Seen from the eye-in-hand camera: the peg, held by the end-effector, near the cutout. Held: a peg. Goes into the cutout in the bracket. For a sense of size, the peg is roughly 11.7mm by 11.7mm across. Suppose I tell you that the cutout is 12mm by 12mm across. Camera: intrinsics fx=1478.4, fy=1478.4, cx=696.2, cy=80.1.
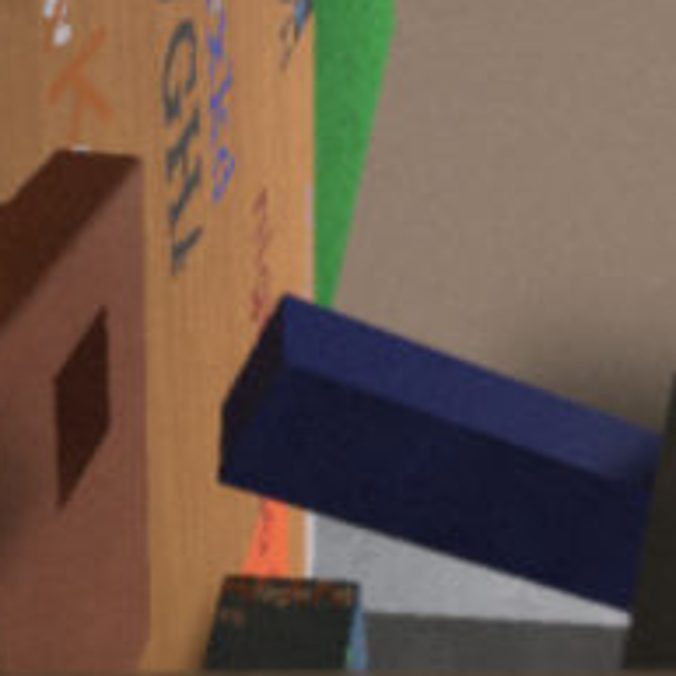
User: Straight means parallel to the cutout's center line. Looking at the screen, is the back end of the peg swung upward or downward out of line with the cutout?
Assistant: downward
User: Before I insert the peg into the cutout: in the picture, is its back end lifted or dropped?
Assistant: Dropped
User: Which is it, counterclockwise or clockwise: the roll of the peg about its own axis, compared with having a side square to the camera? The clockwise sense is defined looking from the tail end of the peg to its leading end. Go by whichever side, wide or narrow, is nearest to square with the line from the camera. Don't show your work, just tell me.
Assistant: counterclockwise
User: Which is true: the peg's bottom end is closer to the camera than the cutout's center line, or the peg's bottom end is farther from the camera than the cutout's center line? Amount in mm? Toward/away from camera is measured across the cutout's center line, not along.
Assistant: 3.5 mm farther
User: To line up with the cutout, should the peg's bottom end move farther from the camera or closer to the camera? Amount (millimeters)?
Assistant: 3.5 mm closer
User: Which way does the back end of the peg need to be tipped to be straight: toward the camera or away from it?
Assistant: The back end needs to be tipped toward the camera.
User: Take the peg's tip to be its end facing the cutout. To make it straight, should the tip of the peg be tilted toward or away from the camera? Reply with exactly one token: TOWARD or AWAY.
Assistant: AWAY
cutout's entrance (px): (83, 404)
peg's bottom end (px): (251, 383)
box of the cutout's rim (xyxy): [53, 300, 110, 516]
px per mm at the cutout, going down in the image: 13.3
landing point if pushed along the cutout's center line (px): (101, 373)
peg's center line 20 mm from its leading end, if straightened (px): (498, 400)
